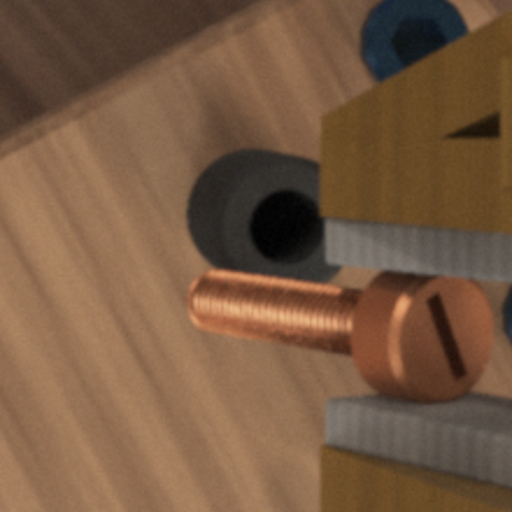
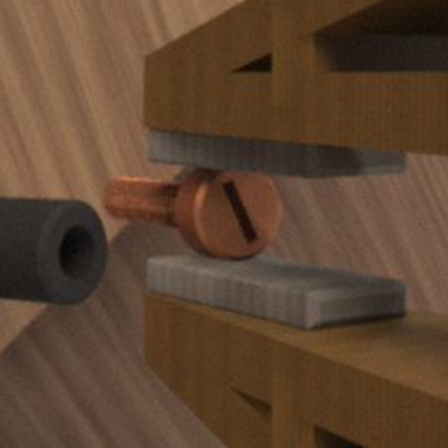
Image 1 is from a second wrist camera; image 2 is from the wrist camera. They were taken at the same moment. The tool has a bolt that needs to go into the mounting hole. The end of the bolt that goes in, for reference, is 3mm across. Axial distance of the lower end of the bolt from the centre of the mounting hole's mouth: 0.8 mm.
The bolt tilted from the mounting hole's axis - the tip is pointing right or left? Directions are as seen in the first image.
Left
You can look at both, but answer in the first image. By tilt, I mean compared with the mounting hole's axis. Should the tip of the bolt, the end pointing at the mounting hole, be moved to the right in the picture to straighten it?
Yes
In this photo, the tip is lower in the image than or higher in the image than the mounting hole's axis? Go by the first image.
Lower
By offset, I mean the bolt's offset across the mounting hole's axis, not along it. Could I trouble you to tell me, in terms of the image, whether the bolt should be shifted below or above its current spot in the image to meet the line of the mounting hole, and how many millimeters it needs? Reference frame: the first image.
Above, 3 mm
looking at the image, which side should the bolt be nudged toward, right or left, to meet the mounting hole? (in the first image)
right
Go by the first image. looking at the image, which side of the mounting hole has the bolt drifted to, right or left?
left
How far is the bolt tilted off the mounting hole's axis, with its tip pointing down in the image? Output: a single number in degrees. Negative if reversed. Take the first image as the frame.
-1
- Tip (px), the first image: [211, 299]
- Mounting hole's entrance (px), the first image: [286, 227]
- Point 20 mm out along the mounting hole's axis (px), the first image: [375, 261]
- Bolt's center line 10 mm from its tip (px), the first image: [341, 320]
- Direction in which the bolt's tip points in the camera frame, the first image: [-0.67, -0.03, 0.74]
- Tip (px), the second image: [121, 198]
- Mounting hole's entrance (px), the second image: [77, 252]
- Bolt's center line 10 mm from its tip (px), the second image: [186, 205]
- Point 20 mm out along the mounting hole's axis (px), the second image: [336, 269]
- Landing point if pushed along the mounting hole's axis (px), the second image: [113, 197]
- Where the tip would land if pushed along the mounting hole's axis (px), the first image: [209, 298]
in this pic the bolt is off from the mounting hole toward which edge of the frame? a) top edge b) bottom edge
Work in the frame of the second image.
a
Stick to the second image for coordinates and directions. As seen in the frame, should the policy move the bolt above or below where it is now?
Below
